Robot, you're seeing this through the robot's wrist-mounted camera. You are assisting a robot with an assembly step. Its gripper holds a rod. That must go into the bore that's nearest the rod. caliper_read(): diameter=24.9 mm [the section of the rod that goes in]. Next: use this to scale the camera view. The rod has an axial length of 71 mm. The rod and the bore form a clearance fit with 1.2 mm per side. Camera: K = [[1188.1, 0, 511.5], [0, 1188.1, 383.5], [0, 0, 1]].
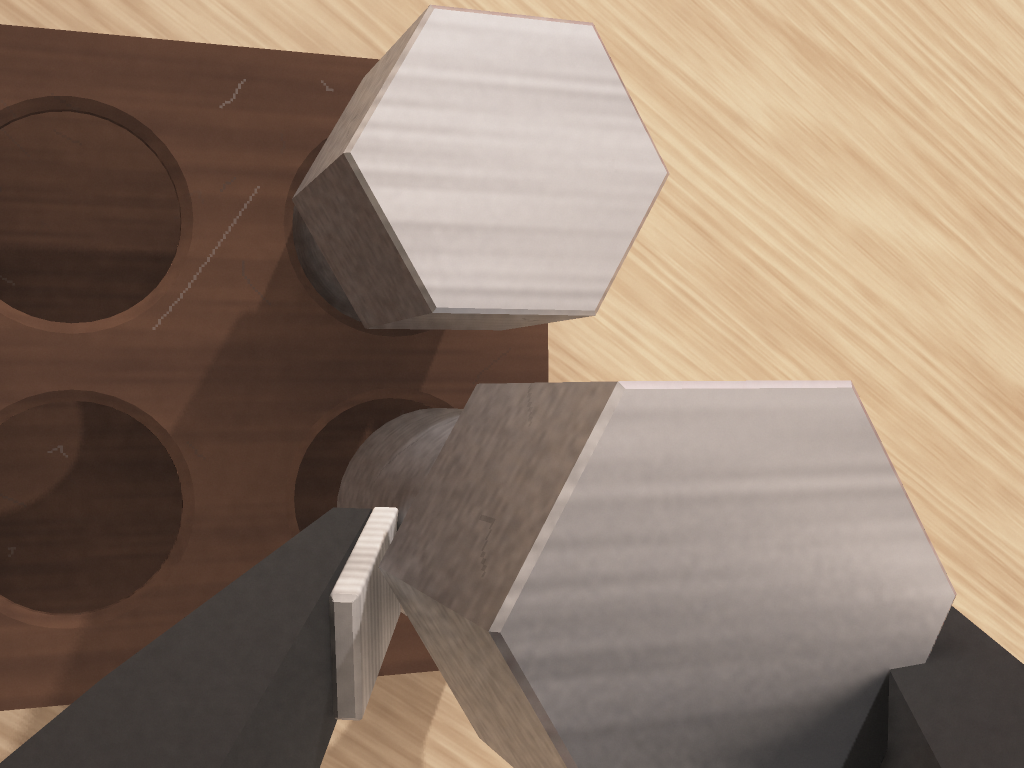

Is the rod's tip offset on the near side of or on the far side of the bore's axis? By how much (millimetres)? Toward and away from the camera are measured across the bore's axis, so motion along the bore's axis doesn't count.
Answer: near side, 0.3 mm
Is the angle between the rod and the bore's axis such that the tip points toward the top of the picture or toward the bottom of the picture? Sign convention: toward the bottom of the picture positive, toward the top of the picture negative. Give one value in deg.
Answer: 0
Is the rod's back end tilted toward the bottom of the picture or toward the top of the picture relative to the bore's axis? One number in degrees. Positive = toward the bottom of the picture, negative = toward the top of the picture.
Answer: 0
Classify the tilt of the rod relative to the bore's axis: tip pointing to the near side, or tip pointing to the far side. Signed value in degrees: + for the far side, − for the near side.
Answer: 0
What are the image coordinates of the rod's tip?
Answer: (437, 510)
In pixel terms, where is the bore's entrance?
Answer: (394, 496)
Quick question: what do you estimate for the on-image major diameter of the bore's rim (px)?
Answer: 198 px
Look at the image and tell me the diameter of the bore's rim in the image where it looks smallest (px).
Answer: 189 px
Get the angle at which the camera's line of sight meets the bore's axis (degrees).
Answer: 15°
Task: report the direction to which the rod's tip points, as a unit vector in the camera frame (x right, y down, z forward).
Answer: [-0.34, 0.01, 0.94]
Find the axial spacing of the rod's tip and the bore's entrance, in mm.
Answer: 21.9 mm
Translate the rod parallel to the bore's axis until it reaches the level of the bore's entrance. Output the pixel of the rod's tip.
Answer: (392, 496)
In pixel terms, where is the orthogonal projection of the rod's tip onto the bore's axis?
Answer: (440, 510)
